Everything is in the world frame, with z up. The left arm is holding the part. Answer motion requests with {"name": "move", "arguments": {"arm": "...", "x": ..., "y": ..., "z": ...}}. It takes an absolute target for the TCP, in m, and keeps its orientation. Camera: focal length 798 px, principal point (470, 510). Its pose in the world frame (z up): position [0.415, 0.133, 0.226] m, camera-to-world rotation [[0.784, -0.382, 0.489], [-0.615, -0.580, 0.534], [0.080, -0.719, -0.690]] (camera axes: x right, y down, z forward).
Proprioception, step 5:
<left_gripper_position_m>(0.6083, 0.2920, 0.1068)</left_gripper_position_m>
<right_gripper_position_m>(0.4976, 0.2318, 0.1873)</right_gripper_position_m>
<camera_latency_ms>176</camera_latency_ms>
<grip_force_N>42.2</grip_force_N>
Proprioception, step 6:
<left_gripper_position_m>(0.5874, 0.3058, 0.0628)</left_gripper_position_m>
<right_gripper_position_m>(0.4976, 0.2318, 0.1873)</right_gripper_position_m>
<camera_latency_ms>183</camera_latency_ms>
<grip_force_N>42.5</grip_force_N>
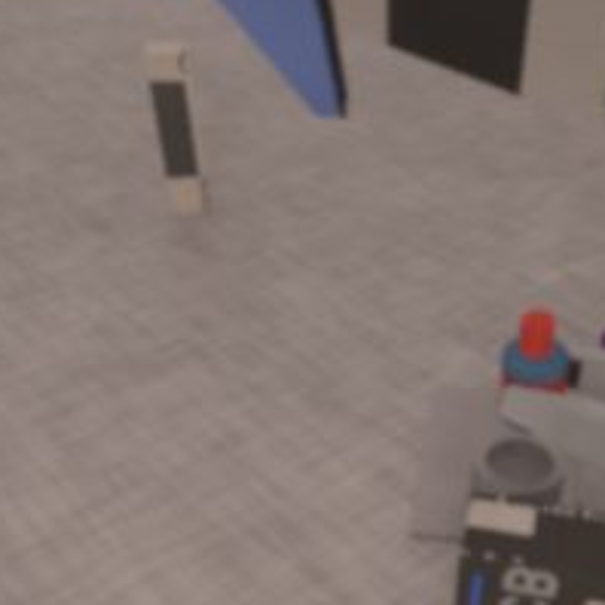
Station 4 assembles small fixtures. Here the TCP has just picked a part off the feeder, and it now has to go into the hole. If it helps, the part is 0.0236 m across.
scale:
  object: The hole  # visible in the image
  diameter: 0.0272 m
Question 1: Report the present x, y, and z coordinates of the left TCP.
(0.5874, 0.3058, 0.0628)
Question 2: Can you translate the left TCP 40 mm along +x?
{"name": "move", "arguments": {"arm": "left", "x": 0.6274, "y": 0.3058, "z": 0.0628}}
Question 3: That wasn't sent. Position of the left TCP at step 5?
(0.6083, 0.2920, 0.1068)
